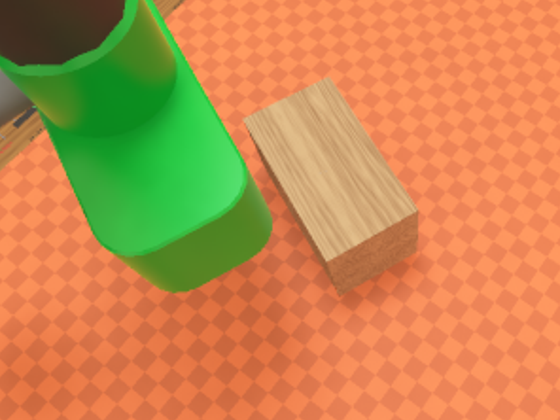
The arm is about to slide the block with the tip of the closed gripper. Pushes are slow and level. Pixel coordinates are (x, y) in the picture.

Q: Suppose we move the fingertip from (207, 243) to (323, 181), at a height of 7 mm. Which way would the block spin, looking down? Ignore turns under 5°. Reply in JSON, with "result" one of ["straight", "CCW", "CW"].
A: {"result": "CW"}
